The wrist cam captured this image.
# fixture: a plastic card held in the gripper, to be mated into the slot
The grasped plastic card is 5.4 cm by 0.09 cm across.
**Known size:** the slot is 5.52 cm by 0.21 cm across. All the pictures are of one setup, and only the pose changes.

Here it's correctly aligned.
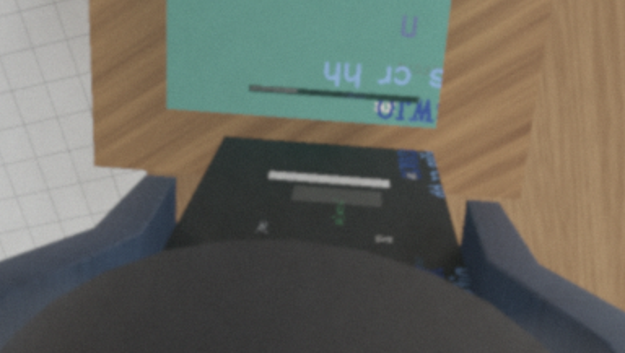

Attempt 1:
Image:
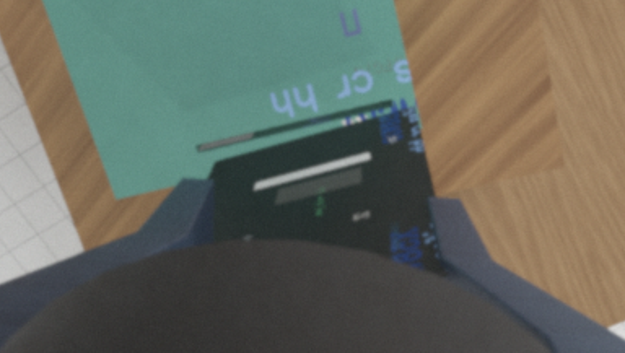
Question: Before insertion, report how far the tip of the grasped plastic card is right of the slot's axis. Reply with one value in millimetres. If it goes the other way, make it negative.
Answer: 5.9

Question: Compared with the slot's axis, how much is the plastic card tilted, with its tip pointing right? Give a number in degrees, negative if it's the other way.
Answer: 0

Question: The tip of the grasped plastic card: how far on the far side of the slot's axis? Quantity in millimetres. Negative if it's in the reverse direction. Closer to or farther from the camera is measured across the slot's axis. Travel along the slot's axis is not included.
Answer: -2.1

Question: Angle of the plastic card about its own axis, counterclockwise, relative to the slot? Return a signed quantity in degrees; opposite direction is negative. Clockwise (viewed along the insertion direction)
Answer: 2
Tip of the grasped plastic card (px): (313, 135)
